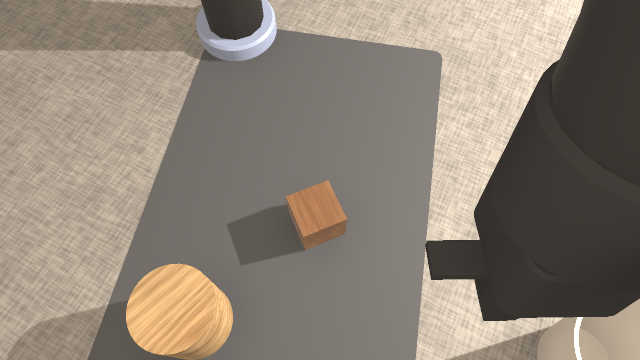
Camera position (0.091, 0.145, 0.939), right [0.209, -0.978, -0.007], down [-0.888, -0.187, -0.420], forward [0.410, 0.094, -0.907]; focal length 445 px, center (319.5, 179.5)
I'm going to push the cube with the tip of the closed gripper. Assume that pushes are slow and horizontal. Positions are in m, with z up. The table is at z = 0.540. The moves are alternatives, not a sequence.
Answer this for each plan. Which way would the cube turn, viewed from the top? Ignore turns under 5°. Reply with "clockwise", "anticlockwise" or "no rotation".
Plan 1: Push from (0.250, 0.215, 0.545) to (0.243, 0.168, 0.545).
clockwise
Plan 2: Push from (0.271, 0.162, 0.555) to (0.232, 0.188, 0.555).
anticlockwise
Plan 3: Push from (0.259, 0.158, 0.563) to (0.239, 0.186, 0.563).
anticlockwise
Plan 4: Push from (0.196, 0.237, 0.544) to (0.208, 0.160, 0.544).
anticlockwise
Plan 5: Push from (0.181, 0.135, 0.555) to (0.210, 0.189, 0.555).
clockwise
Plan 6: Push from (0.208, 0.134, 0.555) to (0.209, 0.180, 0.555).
clockwise
